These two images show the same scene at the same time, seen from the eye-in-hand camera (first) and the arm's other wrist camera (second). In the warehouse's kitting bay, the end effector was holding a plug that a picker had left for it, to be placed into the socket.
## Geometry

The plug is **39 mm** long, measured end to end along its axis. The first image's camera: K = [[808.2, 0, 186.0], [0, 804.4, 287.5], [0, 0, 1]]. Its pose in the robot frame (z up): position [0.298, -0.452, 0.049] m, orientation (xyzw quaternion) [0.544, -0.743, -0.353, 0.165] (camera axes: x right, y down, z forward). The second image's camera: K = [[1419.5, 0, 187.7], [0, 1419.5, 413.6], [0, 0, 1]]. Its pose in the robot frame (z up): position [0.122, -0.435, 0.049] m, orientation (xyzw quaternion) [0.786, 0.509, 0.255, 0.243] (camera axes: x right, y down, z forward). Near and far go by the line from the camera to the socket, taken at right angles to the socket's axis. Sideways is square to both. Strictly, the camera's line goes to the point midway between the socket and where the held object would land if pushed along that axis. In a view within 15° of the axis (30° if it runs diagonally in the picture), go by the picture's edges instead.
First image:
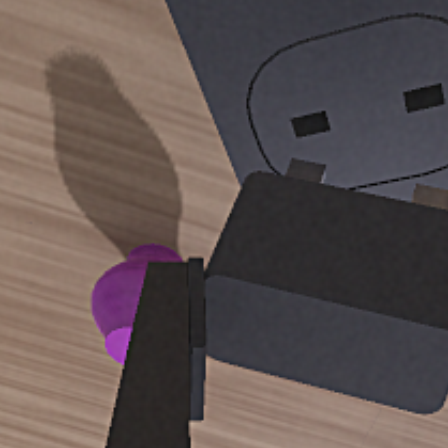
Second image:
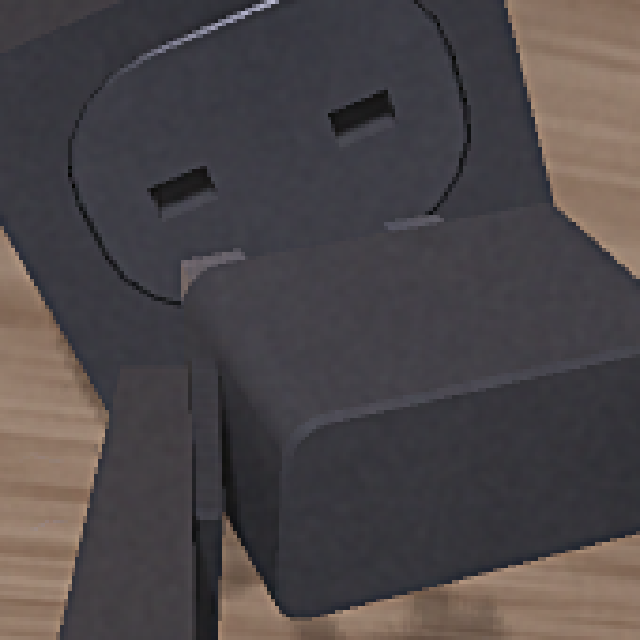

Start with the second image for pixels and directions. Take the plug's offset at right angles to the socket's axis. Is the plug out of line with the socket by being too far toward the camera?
Yes
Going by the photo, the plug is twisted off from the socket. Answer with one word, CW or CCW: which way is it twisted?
CW
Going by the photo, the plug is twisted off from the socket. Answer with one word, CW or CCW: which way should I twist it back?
CCW
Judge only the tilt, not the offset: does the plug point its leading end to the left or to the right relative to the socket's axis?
Left
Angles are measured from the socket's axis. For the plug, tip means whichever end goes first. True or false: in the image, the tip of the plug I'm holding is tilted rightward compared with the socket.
False
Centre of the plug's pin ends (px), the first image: [369, 180]
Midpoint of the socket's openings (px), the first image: [365, 111]
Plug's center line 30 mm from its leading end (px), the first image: [335, 302]
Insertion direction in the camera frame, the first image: [0.14, -0.70, 0.70]
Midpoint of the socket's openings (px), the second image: [272, 156]
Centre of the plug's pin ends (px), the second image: [309, 251]
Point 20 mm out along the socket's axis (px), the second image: [311, 254]
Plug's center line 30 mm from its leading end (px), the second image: [445, 419]
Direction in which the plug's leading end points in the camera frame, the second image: [-0.33, -0.57, 0.75]
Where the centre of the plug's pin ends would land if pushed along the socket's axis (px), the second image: [269, 149]
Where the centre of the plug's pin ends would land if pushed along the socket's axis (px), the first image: [367, 116]
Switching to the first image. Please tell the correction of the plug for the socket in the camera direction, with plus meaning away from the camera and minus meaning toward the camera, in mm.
-1.0 mm
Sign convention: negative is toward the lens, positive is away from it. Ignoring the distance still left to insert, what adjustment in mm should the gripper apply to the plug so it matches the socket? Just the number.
-1.0
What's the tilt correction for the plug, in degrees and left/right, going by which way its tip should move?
10.8° left
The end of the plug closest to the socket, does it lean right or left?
It leans right.
